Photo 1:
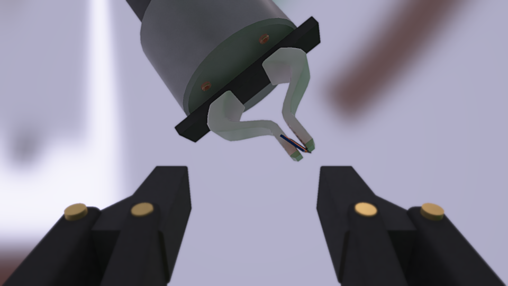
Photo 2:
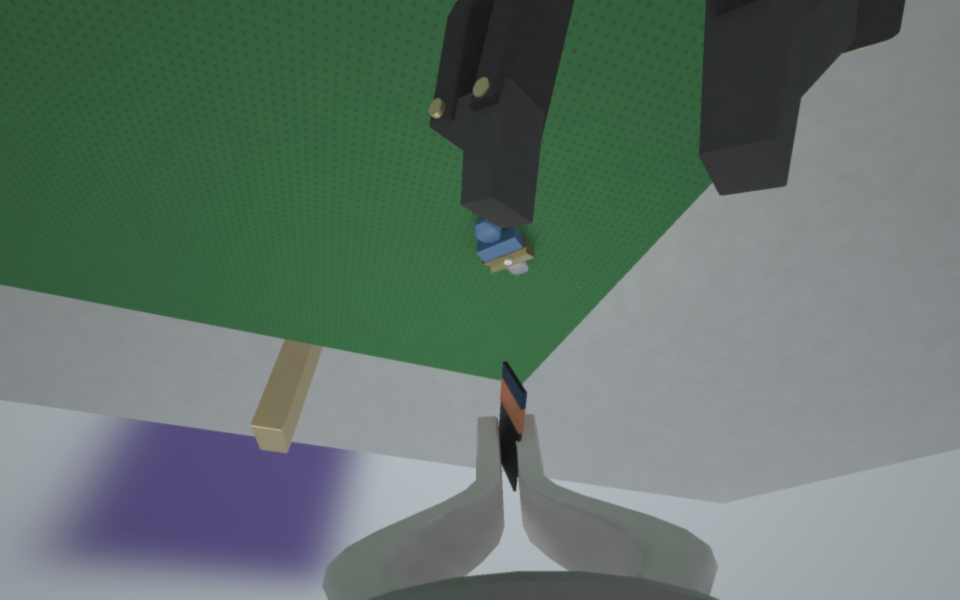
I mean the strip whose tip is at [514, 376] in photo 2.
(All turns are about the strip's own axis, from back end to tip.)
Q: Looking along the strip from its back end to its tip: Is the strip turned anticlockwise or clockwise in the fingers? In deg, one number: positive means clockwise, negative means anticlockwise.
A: 17

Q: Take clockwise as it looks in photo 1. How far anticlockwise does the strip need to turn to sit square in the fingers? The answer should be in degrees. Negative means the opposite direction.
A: -17

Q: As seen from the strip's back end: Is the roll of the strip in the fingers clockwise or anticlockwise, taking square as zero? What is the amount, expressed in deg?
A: 17° clockwise

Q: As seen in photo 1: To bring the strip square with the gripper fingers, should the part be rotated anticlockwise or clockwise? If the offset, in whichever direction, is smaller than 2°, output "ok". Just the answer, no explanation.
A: clockwise

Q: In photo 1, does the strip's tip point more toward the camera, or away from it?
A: toward
